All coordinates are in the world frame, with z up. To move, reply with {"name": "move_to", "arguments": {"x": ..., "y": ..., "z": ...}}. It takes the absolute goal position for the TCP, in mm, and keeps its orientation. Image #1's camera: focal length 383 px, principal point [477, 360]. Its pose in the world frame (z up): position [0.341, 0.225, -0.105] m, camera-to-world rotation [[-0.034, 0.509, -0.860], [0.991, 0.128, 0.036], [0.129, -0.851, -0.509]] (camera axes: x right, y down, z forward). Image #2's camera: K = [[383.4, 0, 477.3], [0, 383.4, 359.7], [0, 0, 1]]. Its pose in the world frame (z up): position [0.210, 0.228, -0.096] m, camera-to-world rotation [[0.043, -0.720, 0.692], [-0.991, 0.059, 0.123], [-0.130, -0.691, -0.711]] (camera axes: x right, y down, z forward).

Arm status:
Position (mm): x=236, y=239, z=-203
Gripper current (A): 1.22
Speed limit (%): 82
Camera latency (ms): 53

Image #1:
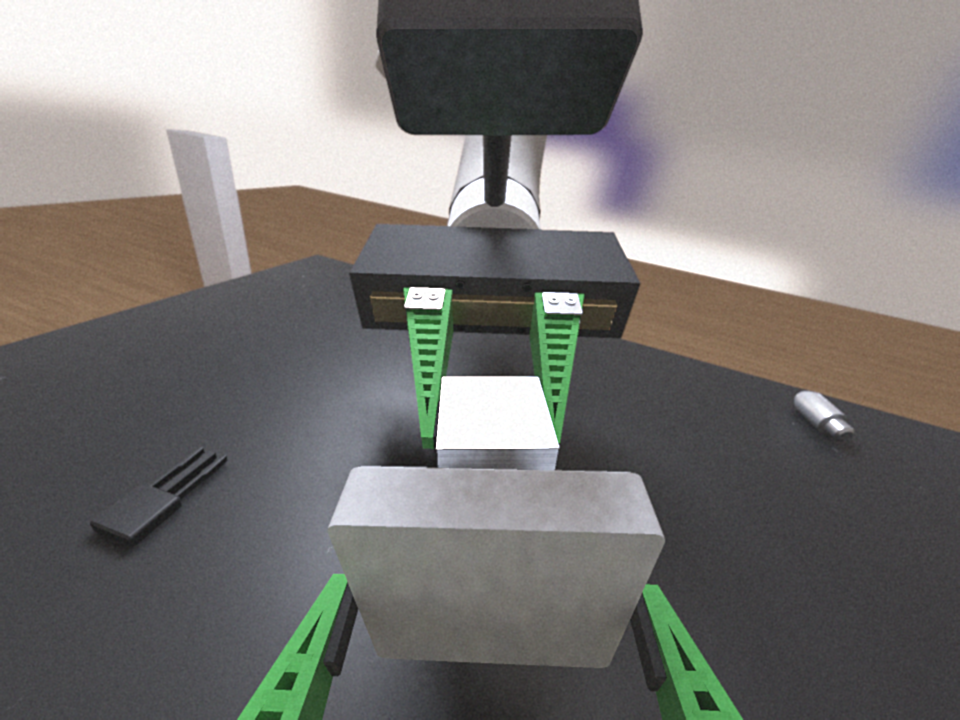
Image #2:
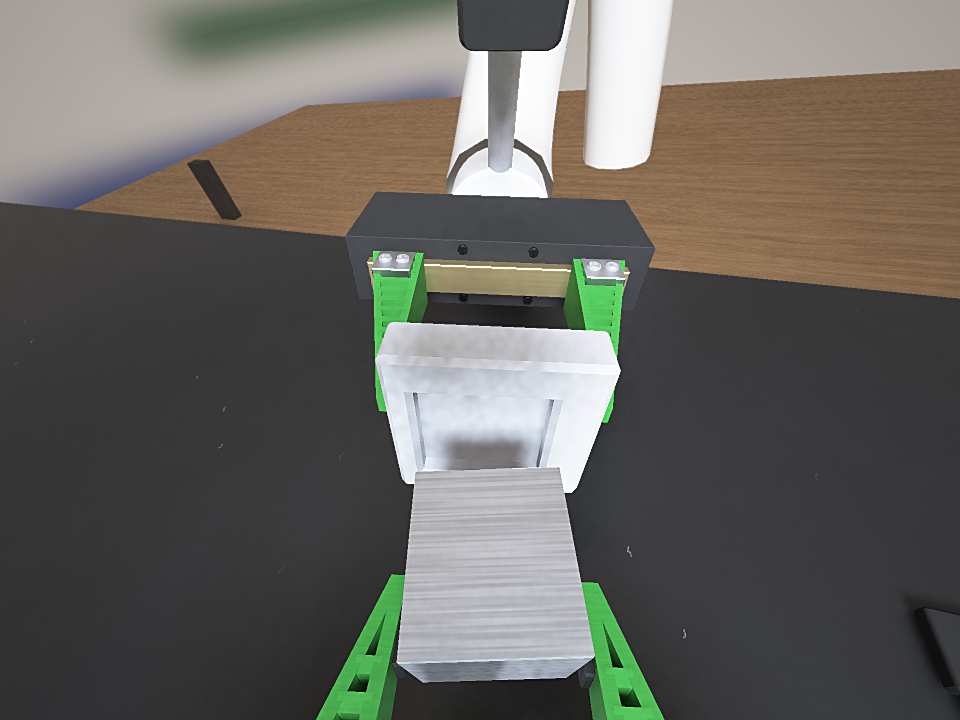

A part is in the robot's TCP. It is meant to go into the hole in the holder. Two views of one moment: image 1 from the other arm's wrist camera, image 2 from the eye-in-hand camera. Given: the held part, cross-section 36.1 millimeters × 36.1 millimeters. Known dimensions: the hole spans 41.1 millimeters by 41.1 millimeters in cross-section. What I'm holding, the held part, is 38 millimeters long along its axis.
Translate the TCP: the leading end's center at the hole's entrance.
{"name": "move_to", "arguments": {"x": 255, "y": 242, "z": -204}}
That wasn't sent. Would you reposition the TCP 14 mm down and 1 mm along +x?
{"name": "move_to", "arguments": {"x": 237, "y": 239, "z": -217}}
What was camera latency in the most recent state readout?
53 ms
